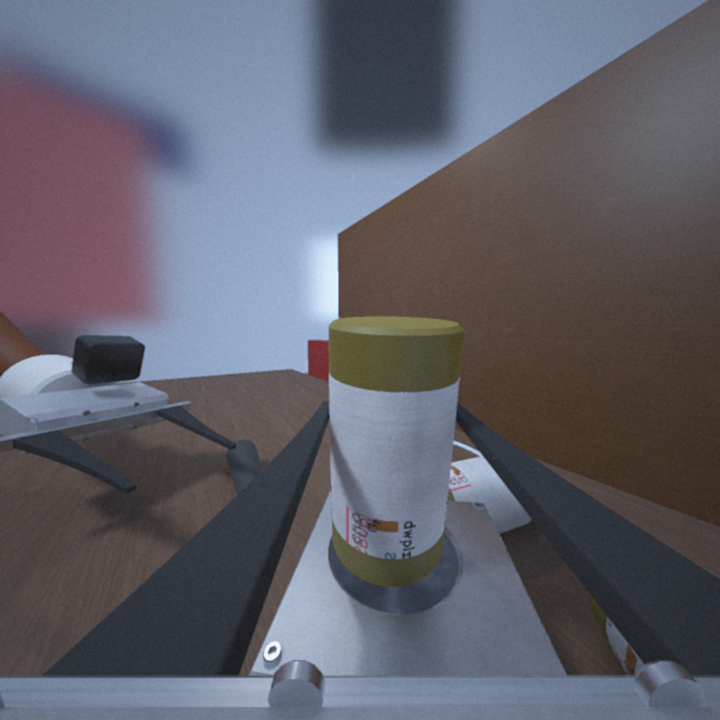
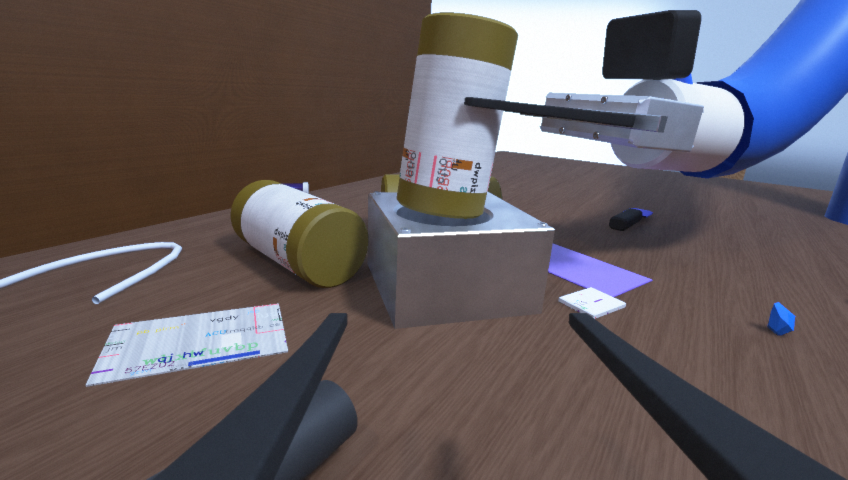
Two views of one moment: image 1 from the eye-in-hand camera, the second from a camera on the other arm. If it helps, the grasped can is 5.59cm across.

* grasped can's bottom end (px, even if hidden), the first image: [386, 532]
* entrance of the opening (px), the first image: [393, 545]
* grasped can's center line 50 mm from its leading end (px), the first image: [390, 444]
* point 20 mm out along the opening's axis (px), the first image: [394, 507]
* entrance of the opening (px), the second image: [443, 211]
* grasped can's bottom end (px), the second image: [439, 207]
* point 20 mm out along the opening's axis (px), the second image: [445, 180]
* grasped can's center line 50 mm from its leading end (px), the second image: [453, 127]
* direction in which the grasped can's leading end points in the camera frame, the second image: [-0.16, 0.95, 0.26]
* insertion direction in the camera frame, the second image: [-0.05, 0.94, 0.33]
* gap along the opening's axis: 3.4 mm
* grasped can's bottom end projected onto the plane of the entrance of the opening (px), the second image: [438, 212]
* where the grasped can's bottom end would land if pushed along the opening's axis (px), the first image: [386, 538]

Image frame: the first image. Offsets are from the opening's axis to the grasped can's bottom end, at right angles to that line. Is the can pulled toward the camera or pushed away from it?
pushed

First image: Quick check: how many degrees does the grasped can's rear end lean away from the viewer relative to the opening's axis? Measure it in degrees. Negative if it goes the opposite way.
-7.0

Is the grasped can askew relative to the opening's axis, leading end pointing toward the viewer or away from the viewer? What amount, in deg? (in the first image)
away, 7.0°

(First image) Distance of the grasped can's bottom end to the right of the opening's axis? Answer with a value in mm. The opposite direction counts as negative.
-3.6

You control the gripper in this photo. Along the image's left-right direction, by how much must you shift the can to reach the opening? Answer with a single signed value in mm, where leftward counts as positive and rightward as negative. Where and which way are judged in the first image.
-3.6 mm

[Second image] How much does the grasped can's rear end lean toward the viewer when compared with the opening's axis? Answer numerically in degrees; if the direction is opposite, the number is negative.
-4.0

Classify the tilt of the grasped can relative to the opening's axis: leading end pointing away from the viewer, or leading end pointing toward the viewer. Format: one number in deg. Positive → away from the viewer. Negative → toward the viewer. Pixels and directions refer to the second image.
-4.0
